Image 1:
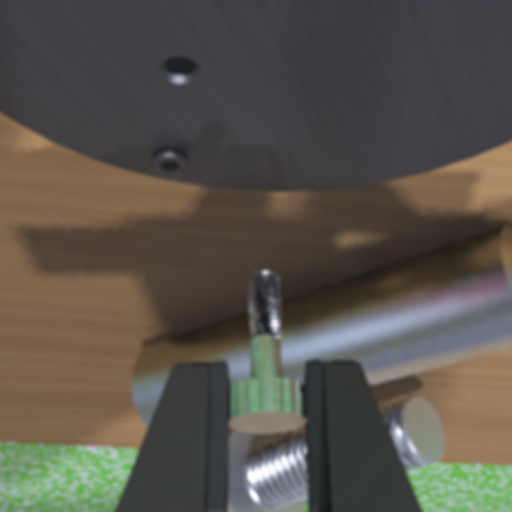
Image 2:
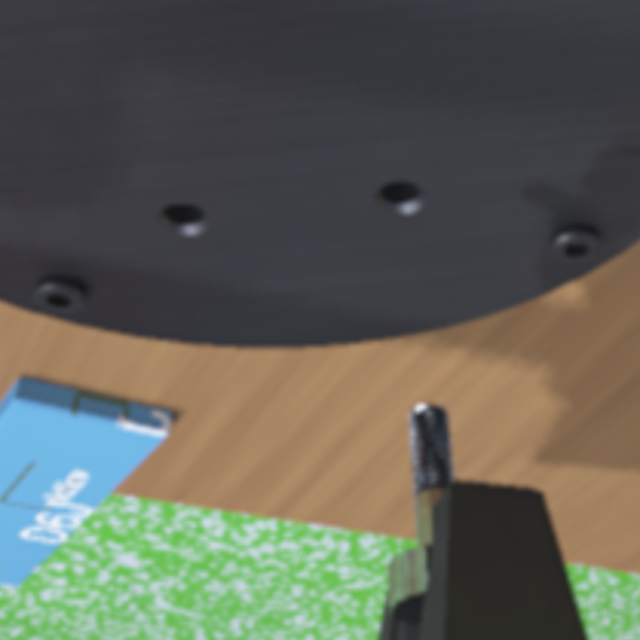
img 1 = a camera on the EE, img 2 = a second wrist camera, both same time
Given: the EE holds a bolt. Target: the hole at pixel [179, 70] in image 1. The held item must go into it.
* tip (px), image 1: (264, 276)
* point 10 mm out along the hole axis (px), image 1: (176, 121)
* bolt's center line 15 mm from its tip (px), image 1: (266, 390)
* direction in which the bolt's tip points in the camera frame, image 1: [-0.04, -0.82, 0.57]
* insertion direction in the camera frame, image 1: [-0.02, -0.80, 0.60]
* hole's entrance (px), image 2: (400, 197)
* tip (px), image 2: (428, 412)
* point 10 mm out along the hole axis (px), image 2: (402, 264)
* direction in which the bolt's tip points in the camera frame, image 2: [-0.10, -0.77, 0.62]
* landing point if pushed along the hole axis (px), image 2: (419, 129)
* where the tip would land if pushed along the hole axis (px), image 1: (262, 65)

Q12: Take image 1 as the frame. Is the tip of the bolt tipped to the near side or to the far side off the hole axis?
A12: near side

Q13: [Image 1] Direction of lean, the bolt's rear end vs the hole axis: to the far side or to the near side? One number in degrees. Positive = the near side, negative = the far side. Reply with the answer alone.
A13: -2

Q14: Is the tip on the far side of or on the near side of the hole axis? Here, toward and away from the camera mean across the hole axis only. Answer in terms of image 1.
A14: near side

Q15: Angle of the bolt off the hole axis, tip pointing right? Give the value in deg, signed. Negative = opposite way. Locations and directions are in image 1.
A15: -1

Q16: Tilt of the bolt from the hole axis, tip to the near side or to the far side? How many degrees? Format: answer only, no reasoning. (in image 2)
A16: 0°
